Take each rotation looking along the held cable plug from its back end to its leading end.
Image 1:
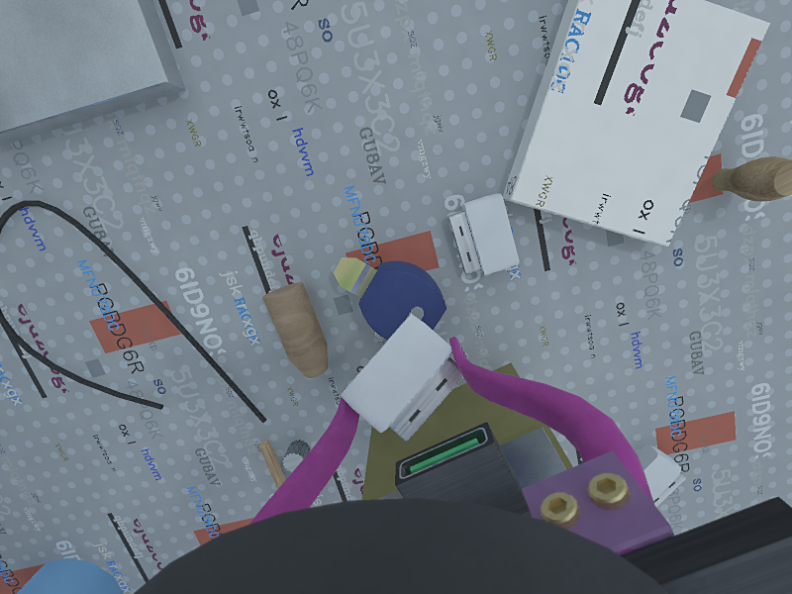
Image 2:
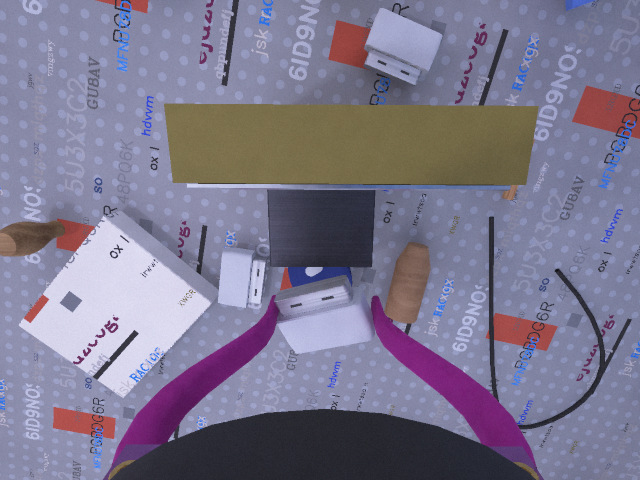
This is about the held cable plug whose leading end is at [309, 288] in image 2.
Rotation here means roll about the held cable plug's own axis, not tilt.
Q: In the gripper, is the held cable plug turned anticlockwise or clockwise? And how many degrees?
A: anticlockwise, 9°
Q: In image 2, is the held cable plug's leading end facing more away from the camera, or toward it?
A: toward
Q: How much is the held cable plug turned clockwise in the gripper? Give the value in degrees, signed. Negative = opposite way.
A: -9
